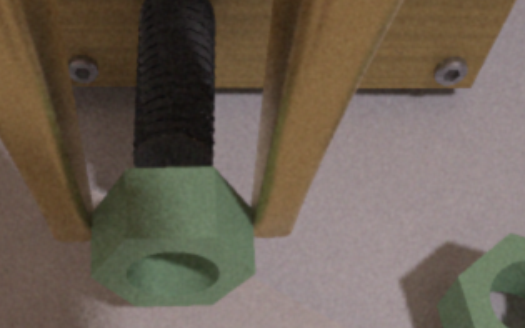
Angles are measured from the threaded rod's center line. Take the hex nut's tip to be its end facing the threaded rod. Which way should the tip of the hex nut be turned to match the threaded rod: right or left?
Right
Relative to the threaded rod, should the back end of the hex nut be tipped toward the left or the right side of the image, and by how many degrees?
Toward the left side, 2.1 degrees
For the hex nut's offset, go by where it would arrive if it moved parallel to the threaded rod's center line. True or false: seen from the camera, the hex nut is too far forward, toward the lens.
True
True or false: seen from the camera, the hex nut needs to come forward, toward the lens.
False
